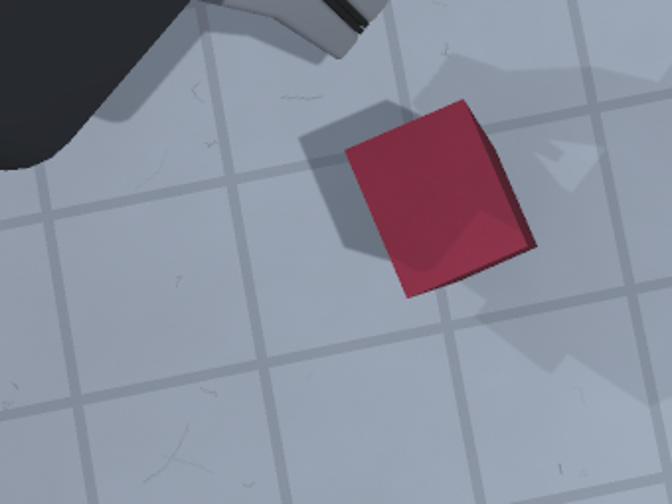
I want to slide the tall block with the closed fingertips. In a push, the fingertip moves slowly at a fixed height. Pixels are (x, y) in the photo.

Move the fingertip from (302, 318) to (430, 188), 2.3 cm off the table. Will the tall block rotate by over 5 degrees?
Yes
